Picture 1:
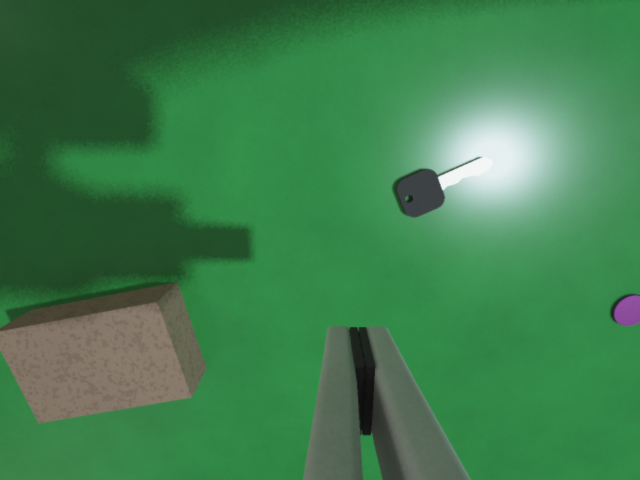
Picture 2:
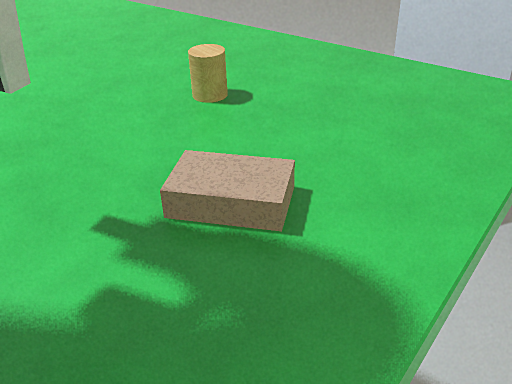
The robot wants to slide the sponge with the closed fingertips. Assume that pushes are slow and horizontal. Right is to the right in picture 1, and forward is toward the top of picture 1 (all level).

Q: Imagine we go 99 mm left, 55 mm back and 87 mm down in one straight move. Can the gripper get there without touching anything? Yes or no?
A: No
